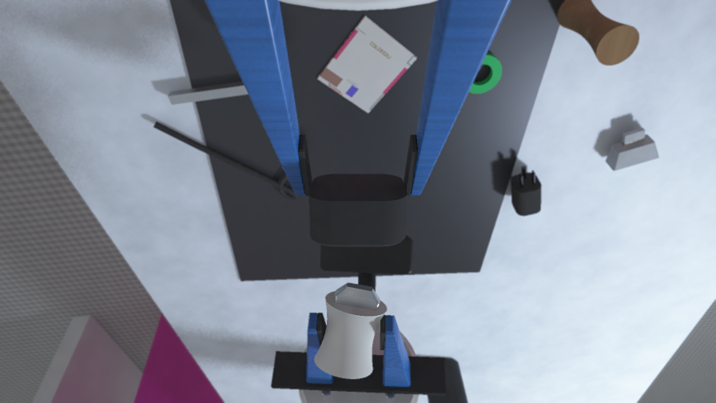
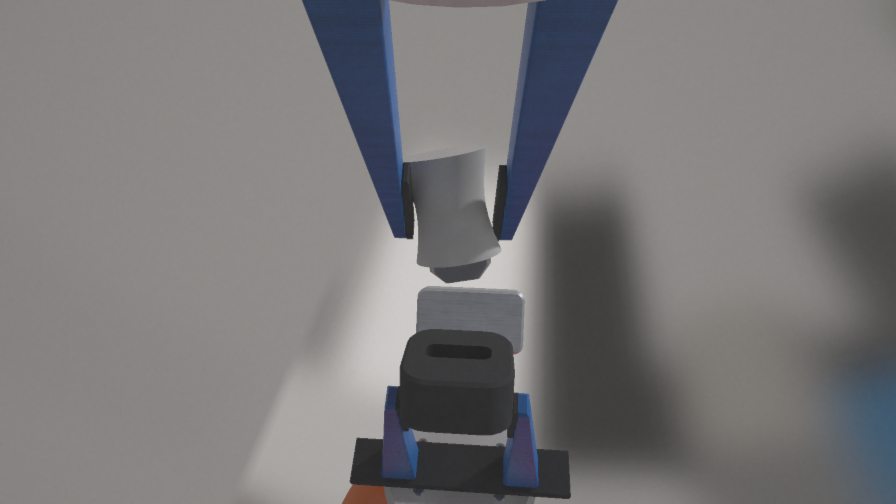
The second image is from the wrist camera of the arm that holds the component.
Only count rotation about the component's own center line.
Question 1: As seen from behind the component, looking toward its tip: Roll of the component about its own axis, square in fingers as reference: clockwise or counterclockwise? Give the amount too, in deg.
0°

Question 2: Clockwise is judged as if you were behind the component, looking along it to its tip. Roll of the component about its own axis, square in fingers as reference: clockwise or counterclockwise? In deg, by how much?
0°
